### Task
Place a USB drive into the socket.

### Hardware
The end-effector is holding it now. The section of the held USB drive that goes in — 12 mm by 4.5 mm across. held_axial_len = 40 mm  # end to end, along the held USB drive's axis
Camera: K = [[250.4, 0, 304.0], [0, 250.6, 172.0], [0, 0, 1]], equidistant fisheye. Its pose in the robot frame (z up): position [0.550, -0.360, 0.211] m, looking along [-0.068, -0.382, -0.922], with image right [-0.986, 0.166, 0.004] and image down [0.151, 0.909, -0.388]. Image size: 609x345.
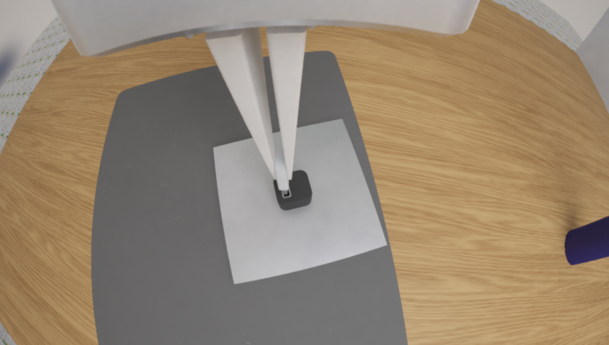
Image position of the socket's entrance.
[285, 189]

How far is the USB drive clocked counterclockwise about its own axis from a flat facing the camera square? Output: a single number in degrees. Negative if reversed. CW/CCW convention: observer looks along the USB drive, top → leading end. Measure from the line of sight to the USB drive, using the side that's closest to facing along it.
-10

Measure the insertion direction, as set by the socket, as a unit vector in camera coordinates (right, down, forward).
[0.00, 0.39, 0.92]

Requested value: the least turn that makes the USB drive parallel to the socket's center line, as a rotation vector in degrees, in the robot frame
[-6, 1, 0]

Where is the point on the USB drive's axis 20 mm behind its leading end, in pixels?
[283, 174]

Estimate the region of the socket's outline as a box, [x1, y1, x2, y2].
[280, 181, 290, 197]

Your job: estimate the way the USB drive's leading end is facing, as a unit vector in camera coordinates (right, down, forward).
[0.00, 0.49, 0.87]

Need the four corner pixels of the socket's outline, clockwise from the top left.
[280, 182], [286, 181], [290, 195], [284, 197]

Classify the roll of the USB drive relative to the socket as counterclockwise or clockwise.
Clockwise

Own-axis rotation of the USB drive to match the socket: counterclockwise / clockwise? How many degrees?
Counterclockwise, 14°

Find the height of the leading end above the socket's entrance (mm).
4.9 mm

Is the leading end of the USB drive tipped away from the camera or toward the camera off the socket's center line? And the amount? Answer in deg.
Toward, 6°

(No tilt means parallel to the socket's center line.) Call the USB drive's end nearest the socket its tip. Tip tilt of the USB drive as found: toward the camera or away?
As found, the tip is tilted 6° toward the camera.

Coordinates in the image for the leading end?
[285, 187]

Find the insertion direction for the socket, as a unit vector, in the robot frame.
[0.00, 0.00, -1.00]

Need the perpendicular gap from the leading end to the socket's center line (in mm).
0.1 mm
